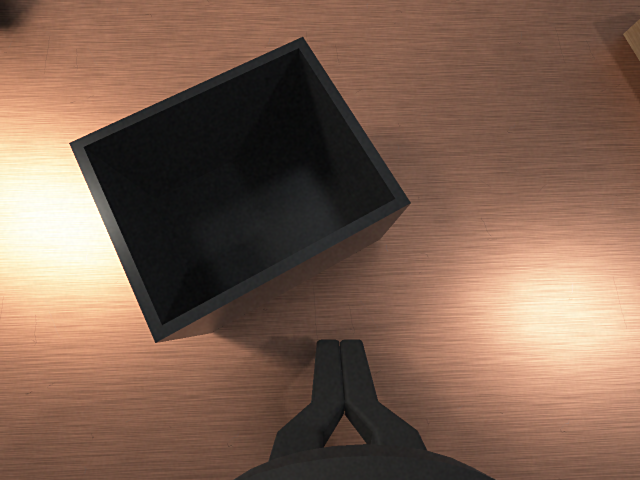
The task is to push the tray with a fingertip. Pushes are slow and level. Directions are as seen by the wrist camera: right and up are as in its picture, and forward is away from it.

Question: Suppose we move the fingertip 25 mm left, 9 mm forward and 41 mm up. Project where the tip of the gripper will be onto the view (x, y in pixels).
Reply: (283, 251)

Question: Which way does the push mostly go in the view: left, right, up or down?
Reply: up

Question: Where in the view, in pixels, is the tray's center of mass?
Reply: (254, 203)

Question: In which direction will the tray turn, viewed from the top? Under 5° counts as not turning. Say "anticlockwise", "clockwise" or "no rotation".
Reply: no rotation

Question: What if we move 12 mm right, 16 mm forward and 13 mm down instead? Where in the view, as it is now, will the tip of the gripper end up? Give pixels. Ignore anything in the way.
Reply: (363, 363)

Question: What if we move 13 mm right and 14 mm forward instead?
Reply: (365, 338)

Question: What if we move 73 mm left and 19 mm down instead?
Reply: (166, 392)
